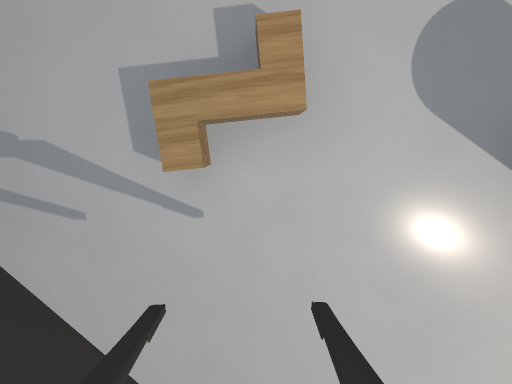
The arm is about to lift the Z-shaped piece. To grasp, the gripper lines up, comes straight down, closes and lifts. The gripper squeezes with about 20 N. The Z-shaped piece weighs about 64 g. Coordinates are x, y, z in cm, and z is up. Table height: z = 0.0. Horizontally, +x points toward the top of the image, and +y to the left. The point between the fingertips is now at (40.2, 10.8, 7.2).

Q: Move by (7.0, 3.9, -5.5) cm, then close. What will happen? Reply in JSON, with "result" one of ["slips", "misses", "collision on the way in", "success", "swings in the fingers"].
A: {"result": "success"}

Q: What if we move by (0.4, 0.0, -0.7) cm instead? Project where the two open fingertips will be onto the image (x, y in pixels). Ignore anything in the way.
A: (170, 292) and (308, 289)

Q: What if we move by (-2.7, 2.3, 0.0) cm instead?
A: (124, 354) and (264, 351)

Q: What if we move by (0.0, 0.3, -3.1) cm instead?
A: (178, 276) and (296, 274)

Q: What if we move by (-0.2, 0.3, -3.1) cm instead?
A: (178, 278) and (294, 276)
